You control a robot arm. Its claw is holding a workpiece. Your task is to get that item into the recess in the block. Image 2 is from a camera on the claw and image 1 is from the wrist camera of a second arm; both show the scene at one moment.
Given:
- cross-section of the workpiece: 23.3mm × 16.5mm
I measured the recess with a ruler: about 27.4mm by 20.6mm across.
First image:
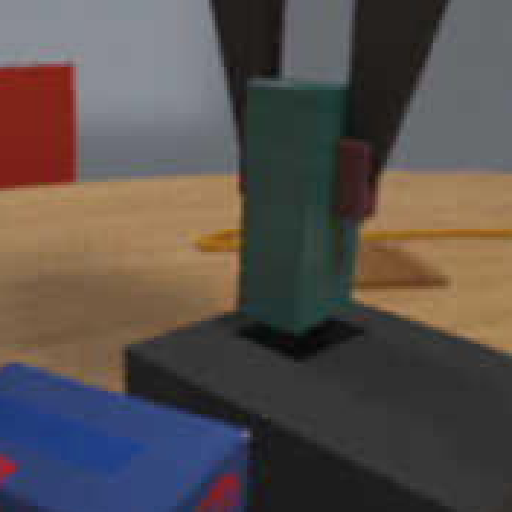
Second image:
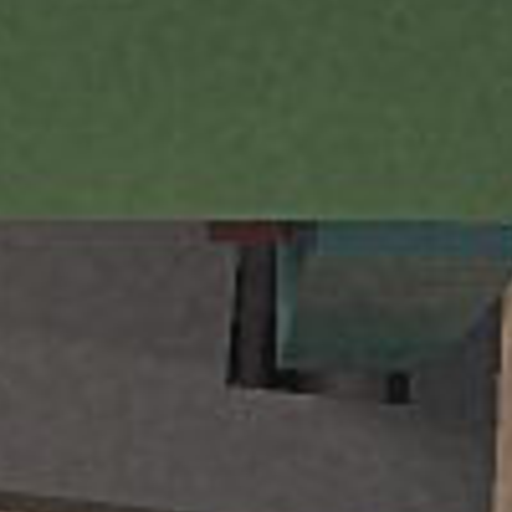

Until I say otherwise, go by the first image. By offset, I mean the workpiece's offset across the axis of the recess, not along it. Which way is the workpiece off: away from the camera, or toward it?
away
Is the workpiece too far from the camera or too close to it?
Too far from the camera, by 1.2 mm.
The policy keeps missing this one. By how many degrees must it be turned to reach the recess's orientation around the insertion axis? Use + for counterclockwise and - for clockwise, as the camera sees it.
-5°
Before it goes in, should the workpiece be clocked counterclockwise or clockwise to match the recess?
clockwise
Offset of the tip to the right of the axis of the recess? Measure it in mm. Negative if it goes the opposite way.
-2.2
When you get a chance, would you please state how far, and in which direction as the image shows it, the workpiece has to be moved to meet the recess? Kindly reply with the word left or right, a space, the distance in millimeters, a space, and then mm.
right 2.2 mm
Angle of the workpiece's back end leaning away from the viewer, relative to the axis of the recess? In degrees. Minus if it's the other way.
-1
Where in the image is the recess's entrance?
[302, 331]
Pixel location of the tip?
[294, 313]
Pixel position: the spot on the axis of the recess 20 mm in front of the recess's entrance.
[308, 249]
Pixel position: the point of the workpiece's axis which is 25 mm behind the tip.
[303, 208]
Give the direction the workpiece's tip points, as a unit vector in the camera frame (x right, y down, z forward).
[-0.04, 0.90, 0.43]
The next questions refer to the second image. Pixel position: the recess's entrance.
[325, 279]
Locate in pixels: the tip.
[350, 270]
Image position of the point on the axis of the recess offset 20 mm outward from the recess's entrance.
[343, 235]
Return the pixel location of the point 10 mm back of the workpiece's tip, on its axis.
[359, 248]
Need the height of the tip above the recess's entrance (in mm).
4.1
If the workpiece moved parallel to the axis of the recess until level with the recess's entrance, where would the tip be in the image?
[347, 278]
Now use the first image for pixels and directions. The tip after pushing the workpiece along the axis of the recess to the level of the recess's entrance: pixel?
[293, 329]
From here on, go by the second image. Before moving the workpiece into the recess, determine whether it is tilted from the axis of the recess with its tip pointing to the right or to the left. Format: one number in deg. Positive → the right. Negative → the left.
1
